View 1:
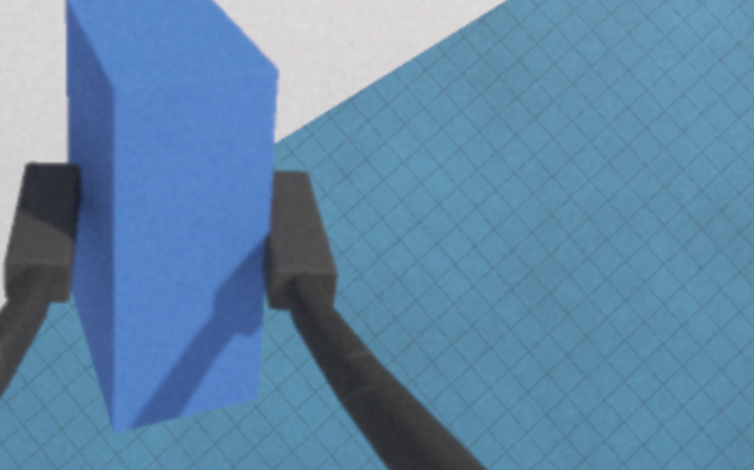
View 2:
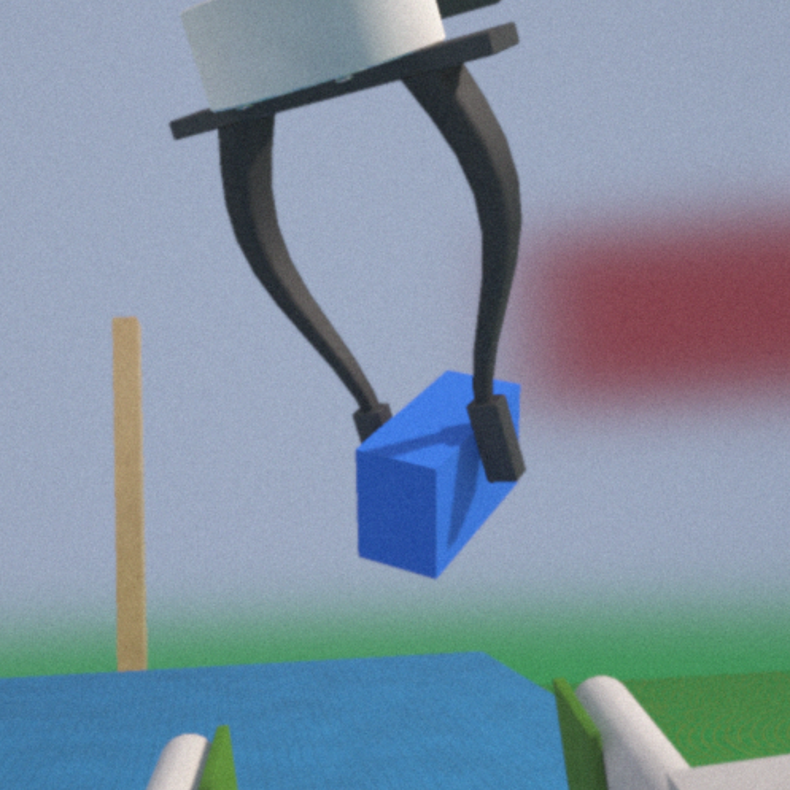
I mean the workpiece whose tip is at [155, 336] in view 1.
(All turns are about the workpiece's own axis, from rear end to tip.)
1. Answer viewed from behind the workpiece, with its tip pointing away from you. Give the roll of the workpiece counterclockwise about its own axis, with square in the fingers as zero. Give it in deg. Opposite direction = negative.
+16
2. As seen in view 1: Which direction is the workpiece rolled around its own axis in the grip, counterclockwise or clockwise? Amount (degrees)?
Counterclockwise, 16°
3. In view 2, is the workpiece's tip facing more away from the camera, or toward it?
Toward
